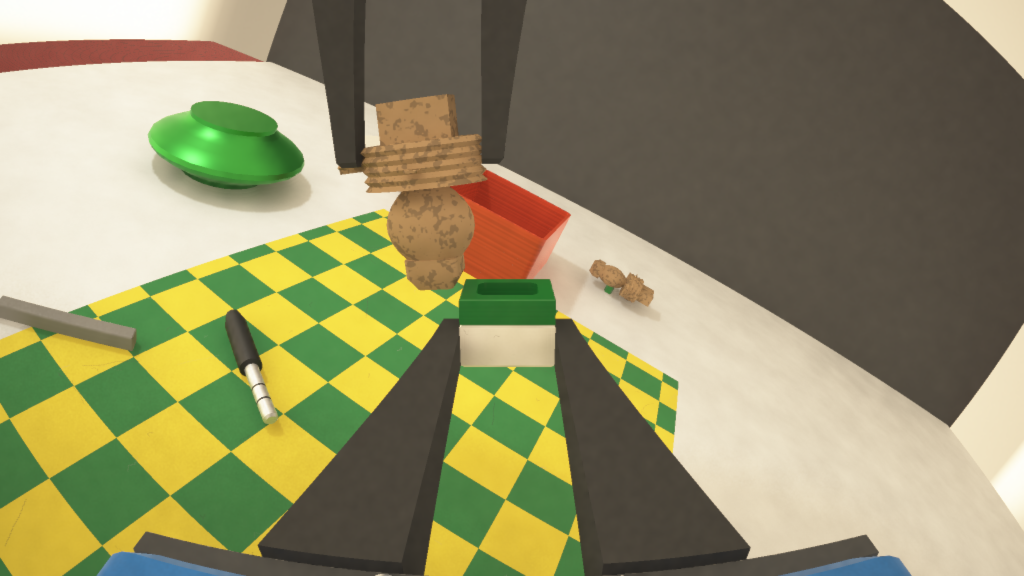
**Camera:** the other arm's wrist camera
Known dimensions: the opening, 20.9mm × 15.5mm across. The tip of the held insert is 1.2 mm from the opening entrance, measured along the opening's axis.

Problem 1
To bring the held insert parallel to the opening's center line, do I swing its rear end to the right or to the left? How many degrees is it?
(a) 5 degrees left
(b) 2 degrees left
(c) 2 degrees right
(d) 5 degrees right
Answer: d
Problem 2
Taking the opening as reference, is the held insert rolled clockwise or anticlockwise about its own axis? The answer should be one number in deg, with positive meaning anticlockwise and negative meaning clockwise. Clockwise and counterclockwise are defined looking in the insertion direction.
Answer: -8
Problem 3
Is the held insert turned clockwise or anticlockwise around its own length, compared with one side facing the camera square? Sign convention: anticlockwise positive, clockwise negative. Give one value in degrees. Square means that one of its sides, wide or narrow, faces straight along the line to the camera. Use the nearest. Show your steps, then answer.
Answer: Across its leading end, its midline runs from [421, 286] to [455, 284]
Square to the camera, that would run from [420, 288] to [456, 283]
So it's rolled about 18° clockwise
=> -18
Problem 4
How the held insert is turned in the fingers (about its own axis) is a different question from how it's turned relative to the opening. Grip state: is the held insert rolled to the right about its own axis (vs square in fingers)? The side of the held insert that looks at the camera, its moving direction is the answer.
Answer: No
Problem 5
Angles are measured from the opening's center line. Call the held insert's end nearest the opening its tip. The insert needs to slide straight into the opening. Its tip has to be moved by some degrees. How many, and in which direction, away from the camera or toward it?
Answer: 2 degrees, toward the camera.
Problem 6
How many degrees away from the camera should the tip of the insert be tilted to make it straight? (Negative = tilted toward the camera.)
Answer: -2°
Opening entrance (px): [507, 288]
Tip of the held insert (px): [438, 285]
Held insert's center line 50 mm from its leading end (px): [419, 139]
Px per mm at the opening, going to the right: 2.9
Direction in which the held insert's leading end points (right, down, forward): [0.09, 0.94, 0.32]
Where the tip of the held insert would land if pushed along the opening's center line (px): [438, 289]
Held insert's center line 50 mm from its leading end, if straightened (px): [434, 137]
